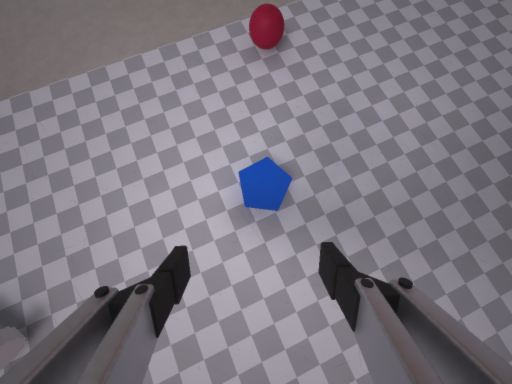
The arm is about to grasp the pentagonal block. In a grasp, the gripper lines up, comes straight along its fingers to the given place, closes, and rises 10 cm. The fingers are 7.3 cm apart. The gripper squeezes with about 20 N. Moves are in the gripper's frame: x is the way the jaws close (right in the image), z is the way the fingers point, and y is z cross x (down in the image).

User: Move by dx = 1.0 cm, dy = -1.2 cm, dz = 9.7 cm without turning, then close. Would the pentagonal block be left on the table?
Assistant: Yes

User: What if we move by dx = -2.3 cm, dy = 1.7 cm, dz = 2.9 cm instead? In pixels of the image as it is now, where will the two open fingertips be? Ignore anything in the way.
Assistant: (171, 257) and (273, 254)

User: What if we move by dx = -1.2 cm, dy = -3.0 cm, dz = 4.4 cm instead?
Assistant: (185, 188) and (285, 186)

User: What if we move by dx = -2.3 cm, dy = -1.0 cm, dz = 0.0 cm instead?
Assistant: (145, 246) and (279, 242)

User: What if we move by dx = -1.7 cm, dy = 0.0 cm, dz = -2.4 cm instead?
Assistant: (135, 295) and (299, 290)
